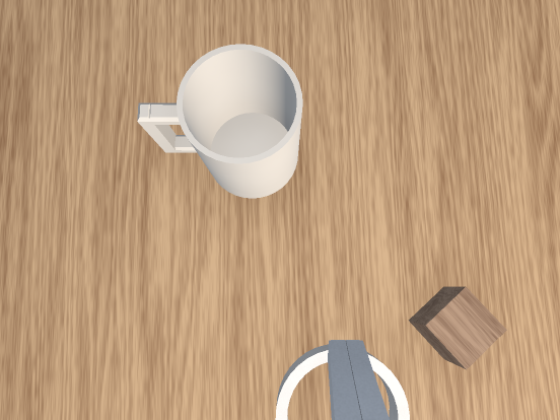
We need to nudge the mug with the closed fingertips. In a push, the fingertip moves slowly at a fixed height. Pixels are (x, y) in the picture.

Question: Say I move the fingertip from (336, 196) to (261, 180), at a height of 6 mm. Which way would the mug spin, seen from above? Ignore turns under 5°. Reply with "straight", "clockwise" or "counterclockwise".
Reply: clockwise
